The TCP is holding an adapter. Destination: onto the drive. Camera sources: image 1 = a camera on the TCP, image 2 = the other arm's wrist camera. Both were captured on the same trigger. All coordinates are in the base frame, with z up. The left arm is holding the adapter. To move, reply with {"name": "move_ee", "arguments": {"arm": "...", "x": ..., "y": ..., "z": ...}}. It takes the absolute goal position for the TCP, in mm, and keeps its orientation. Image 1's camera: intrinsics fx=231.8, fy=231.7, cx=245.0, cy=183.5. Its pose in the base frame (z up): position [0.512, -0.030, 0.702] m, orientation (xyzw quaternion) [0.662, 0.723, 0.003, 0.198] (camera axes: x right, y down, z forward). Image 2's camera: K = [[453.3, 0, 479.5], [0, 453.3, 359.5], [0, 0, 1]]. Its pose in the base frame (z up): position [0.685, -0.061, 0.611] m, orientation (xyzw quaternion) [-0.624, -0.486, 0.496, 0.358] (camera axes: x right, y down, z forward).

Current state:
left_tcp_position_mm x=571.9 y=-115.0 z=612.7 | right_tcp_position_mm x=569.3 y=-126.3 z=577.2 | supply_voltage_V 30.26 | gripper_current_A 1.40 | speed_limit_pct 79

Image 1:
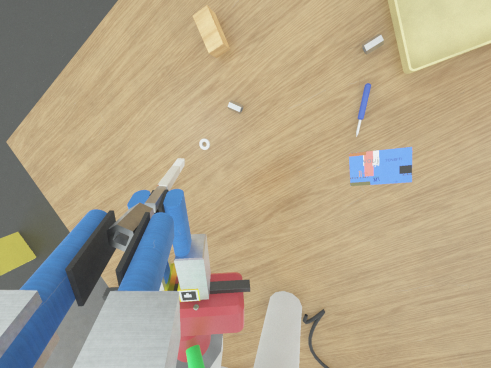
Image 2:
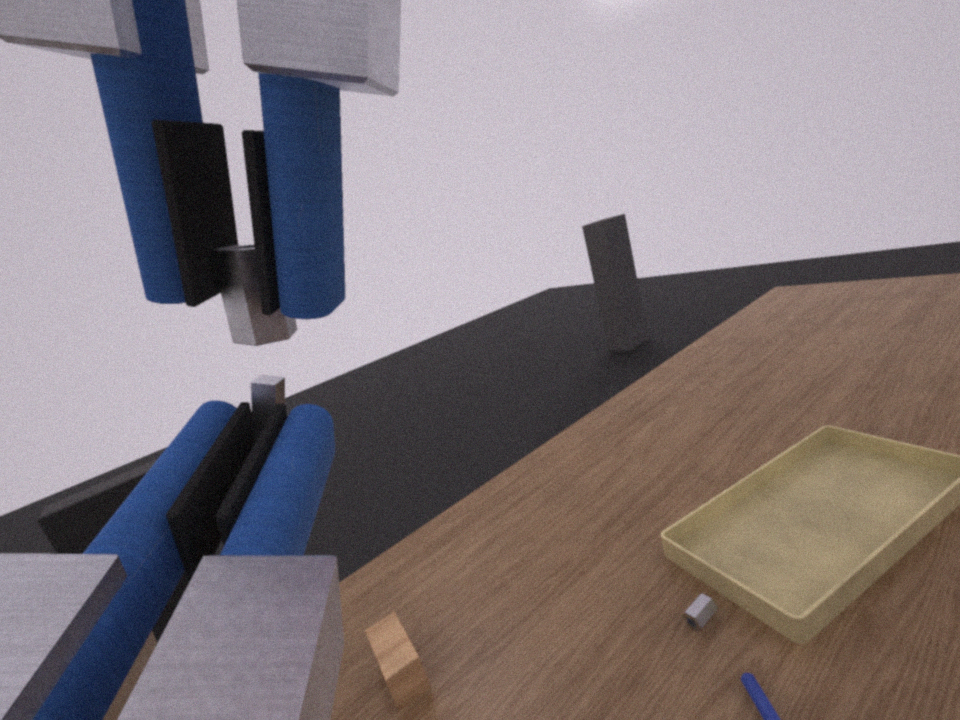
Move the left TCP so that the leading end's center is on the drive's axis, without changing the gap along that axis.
{"name": "move_ee", "arguments": {"arm": "left", "x": 573.0, "y": -114.5, "z": 612.5}}
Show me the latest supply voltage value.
30.26 V
